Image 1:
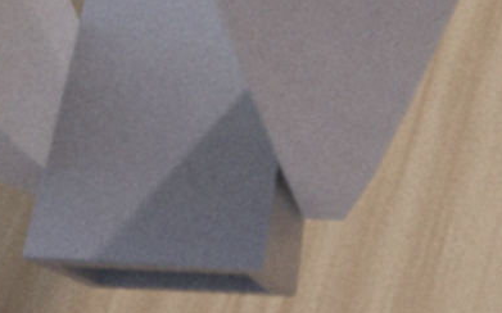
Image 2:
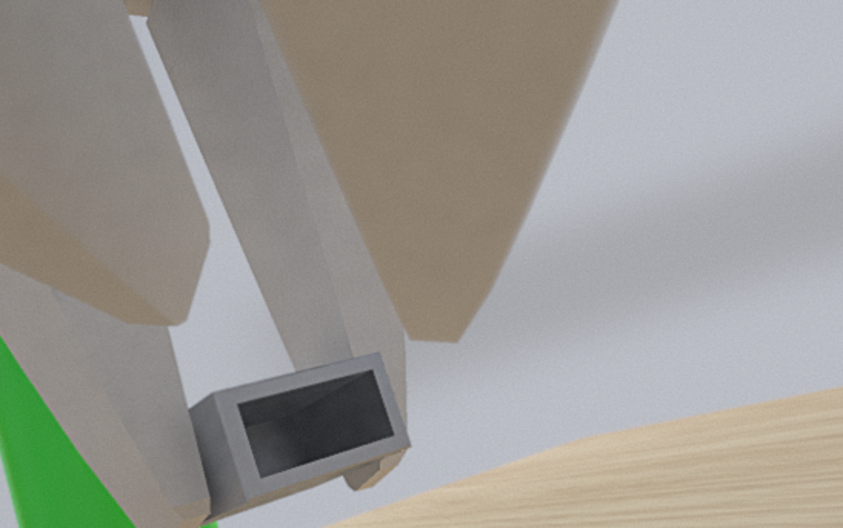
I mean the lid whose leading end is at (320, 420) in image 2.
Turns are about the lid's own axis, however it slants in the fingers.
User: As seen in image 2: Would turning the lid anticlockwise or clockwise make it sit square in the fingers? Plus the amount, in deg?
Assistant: 4° clockwise
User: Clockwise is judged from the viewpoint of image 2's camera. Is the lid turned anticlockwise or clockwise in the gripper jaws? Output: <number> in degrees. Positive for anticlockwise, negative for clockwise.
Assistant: 4
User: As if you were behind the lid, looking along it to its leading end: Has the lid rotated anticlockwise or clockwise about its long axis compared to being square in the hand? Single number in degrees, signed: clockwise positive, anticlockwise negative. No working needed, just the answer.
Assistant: 4
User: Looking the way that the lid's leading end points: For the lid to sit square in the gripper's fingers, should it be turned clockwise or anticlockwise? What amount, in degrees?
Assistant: 4° anticlockwise
